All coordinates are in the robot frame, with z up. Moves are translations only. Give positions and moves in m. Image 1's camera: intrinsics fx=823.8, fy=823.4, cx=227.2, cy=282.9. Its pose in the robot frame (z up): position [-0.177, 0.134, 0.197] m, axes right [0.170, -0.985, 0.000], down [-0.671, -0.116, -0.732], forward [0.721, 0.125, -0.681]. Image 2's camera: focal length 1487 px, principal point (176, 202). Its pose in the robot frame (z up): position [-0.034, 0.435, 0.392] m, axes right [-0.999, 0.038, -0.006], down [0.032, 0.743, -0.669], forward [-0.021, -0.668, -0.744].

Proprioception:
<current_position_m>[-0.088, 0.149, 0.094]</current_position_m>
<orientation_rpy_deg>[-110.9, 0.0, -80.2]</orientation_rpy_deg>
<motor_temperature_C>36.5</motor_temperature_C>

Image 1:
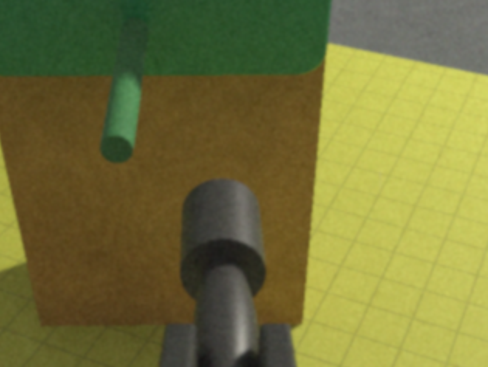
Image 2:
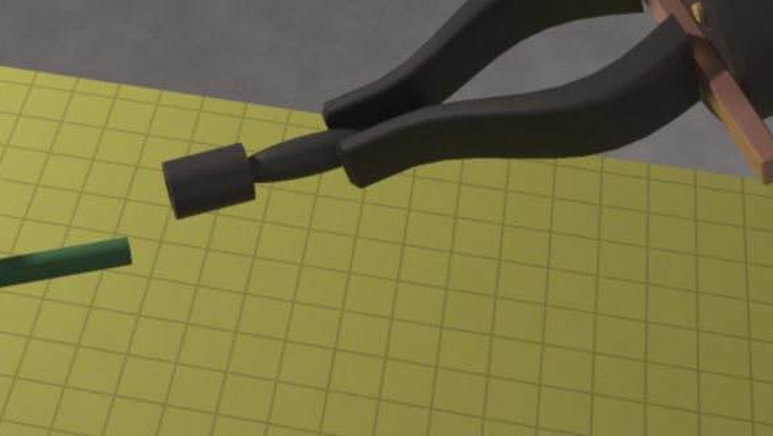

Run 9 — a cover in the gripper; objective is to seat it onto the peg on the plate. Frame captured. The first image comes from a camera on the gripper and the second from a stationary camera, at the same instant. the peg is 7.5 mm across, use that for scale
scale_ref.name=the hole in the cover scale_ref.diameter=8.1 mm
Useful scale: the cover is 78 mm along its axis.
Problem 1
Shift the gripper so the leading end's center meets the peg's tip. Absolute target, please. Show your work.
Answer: Now at [-0.088, 0.149, 0.094]
Move by [0.011, 0.025, 0.005]
x: -0.088 + 0.011 = -0.077
y: 0.149 + 0.025 = 0.174
z: 0.094 + 0.005 = 0.099
=> [-0.077, 0.174, 0.099]
